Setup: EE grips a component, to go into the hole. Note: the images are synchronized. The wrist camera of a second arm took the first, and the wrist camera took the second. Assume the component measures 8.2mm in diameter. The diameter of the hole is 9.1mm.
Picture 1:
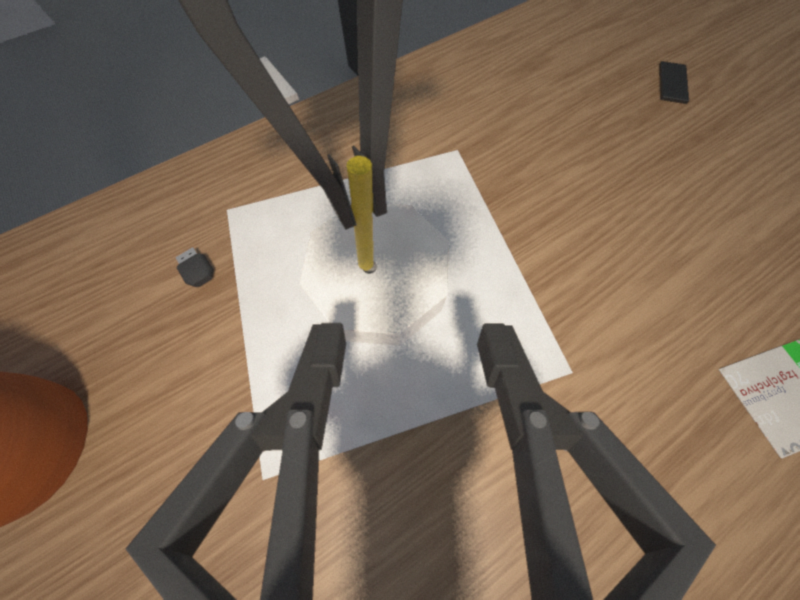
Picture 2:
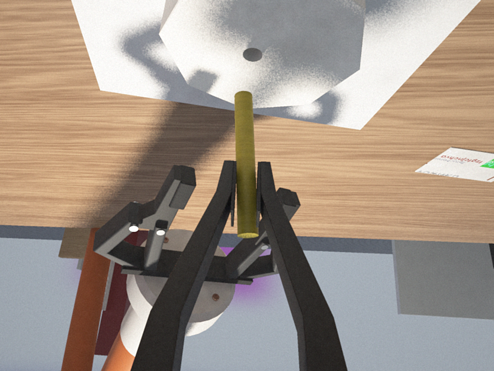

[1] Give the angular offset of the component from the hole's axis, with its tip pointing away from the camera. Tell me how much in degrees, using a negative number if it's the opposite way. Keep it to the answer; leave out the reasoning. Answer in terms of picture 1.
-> -0.8
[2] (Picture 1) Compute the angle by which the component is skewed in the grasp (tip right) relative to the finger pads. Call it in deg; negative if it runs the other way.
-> -3.6
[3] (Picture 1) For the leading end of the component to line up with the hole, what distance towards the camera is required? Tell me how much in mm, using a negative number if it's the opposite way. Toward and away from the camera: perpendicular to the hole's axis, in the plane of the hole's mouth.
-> -7.1
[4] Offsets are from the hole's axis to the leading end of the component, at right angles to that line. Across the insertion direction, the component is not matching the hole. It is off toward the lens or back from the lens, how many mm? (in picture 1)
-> Toward the lens, 7.1 mm.
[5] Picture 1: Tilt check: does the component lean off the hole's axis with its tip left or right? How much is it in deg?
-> Left, 5.4 degrees
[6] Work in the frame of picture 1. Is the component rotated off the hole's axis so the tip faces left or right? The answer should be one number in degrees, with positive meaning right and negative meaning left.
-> -5.4
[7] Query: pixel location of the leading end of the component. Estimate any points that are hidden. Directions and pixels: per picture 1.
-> (365, 263)
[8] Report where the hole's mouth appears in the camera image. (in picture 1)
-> (369, 266)
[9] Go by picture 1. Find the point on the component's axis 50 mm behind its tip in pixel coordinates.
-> (361, 196)
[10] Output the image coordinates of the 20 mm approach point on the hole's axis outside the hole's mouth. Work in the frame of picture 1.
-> (365, 249)
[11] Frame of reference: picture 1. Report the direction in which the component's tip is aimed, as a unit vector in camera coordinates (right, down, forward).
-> [-0.07, 0.39, 0.92]
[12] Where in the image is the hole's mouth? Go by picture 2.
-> (252, 54)
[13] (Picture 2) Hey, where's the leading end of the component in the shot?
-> (243, 96)
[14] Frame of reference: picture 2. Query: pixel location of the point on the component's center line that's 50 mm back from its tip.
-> (246, 200)
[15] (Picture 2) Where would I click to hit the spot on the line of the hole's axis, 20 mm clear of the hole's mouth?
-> (250, 91)
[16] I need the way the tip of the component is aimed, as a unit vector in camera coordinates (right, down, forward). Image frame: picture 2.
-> [-0.03, -0.93, 0.37]
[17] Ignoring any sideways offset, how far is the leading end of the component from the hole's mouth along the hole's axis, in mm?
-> 17.9 mm
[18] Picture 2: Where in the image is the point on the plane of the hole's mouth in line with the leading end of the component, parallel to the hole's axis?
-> (245, 64)
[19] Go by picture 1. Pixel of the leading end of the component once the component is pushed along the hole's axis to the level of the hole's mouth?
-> (369, 278)
